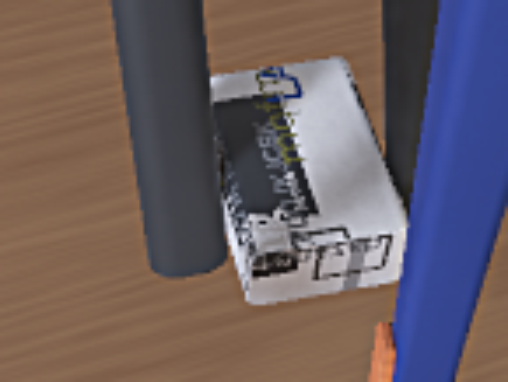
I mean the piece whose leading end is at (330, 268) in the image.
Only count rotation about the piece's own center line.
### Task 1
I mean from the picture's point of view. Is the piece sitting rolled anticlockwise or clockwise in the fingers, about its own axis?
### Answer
Clockwise
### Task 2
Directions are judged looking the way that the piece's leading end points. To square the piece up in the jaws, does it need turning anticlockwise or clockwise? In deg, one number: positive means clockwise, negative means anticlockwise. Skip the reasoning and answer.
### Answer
4.3
